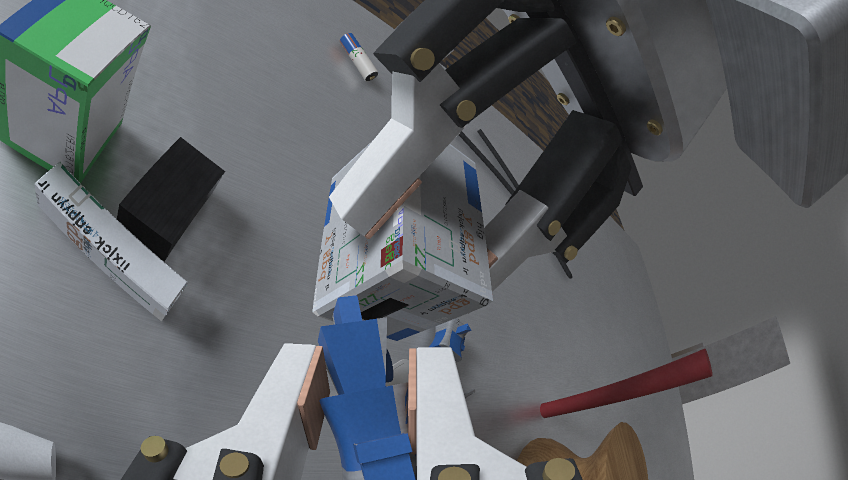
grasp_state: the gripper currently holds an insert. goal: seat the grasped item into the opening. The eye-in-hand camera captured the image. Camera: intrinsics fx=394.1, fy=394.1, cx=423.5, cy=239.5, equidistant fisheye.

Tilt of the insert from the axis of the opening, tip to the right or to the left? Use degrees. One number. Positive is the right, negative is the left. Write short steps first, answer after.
Tip at (343, 305)
30 mm back along its center line: (371, 439)
If it were straight, that would be at (335, 441)
The difference has a component of 36.0 px to the right
At about 4.95 px/mm, that's 36.0 / 4.95 = 7.3 mm
Its tail end leans asin(7.3 / 30) = 14° that way, so its tip points to the left
So: -14

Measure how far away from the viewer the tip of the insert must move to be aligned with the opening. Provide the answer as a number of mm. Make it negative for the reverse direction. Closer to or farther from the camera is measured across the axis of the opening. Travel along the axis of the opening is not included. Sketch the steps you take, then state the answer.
Tip at (343, 305), opening at (380, 310)
Gap along the axis ≈ 4.8 mm
Pushed straight in, it lands at (345, 286)
Its miss has a component of 21.9 px toward the viewer
Scale that way ≈ 1.75 px/mm
Offset = 21.9 / 1.75 = 12.5 mm
So: 12.5

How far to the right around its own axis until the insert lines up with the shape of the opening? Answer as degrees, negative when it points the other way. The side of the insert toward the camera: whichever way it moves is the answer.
28

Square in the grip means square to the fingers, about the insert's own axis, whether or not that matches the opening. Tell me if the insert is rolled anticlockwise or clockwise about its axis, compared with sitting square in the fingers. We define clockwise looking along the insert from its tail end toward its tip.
Clockwise

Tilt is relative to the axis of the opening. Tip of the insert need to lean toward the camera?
No
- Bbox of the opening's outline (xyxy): [354, 298, 408, 321]
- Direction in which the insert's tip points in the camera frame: [-0.23, -0.89, 0.39]
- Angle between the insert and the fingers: 46°
